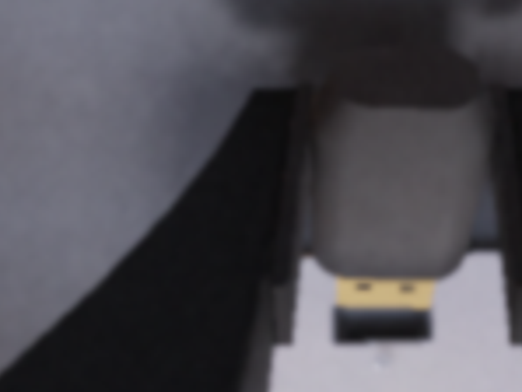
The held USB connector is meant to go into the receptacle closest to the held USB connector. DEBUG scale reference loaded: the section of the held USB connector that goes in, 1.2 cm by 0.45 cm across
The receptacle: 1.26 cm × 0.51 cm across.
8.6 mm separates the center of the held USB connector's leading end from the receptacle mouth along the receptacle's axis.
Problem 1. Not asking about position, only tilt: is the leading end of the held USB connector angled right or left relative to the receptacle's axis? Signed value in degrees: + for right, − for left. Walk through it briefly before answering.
Leading end at x=383, y=290
30 mm back along its center line: x=397, y=170
If it were straight, that would be at x=380, y=169
The difference has a component of 16.8 px right
At about 9.42 px/mm, that's 16.8 / 9.42 = 1.8 mm
Its rear end leans asin(1.8 / 30) = 3° that way, so its leading end points left
Final answer: -3
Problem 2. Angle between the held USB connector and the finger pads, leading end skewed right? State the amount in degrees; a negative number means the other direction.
-3
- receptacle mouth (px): x=382, y=323
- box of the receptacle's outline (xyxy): [334, 303, 430, 343]
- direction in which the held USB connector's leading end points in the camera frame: [-0.06, 0.60, 0.80]
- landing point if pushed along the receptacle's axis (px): x=384, y=318
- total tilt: 3°
